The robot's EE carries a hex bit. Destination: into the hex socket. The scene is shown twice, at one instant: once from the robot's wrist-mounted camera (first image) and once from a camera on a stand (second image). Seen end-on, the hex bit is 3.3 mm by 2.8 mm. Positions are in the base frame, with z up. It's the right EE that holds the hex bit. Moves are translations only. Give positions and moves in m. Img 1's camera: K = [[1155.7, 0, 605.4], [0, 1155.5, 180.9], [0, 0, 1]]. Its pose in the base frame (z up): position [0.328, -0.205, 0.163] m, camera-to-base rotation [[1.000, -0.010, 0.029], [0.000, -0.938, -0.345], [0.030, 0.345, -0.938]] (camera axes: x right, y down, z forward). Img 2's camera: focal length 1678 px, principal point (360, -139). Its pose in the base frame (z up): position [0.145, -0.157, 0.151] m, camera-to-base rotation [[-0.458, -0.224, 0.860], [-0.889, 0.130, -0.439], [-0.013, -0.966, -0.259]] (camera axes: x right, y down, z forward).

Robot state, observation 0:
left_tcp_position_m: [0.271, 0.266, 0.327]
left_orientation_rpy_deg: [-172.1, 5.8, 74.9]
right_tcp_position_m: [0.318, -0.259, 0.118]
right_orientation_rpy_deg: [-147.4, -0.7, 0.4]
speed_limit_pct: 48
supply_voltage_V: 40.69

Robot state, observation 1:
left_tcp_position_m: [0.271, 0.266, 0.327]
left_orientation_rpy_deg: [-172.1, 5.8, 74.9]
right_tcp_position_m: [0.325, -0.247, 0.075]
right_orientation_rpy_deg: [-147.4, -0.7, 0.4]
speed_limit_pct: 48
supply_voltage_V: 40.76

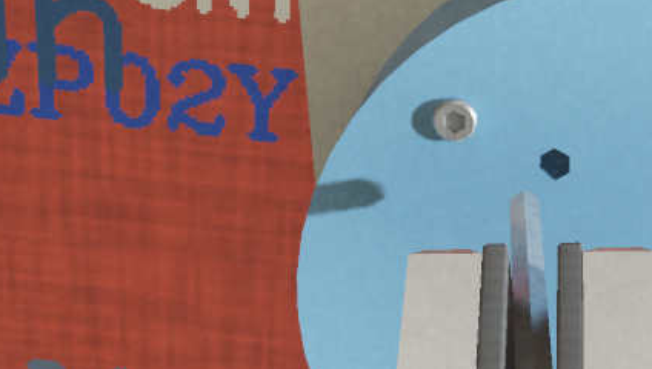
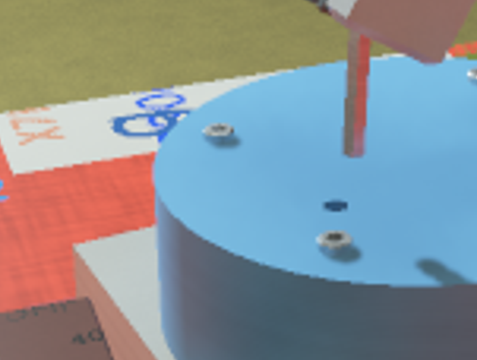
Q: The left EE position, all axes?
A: [0.271, 0.266, 0.327]

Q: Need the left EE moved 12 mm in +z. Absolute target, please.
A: [0.271, 0.266, 0.339]
